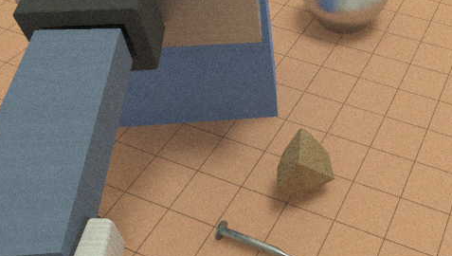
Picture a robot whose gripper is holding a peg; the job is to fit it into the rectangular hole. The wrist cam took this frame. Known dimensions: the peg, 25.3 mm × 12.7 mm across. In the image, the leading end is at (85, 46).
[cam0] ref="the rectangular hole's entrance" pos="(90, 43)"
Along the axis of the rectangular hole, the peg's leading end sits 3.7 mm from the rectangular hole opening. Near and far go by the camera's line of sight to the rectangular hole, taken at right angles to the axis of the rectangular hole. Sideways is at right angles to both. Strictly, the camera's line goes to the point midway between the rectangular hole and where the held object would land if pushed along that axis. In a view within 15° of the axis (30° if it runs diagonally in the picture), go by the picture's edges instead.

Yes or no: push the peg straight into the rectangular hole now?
No. Shift the peg 1.0 mm right and 1.3 mm farther from the camera. Then slide it straight in.
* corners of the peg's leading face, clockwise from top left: (34, 30), (120, 28), (132, 61), (52, 63)
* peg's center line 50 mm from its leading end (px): (46, 166)
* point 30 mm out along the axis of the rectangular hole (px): (70, 107)
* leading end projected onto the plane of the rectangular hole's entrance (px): (88, 39)
